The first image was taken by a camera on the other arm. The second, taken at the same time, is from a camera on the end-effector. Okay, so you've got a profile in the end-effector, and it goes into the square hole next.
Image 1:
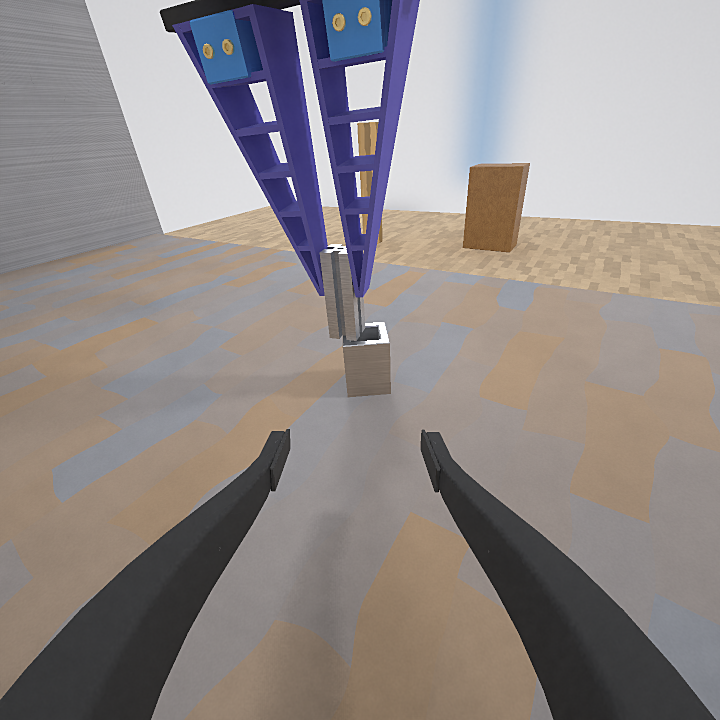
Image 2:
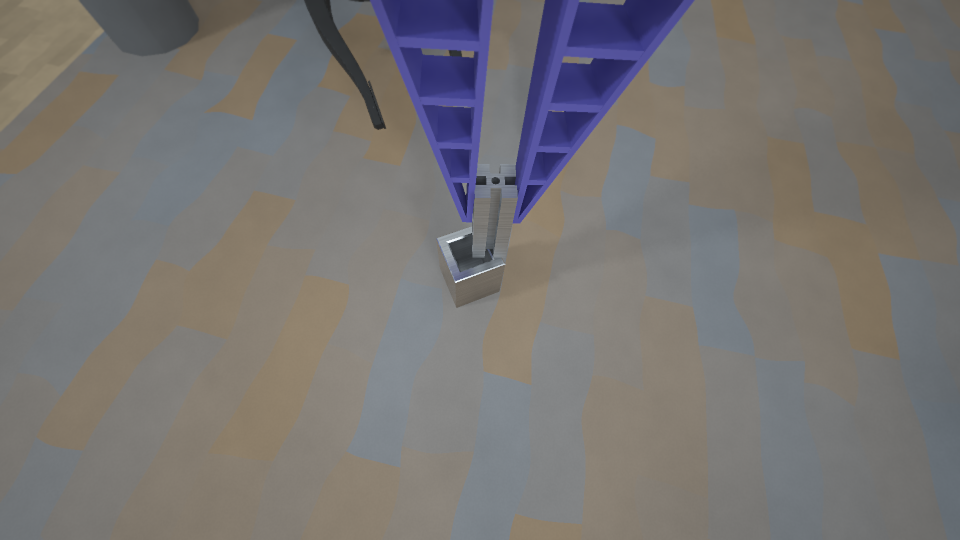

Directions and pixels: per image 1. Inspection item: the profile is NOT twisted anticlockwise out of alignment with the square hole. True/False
True
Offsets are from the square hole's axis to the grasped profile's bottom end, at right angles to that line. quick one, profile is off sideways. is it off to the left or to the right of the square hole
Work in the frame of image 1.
to the left
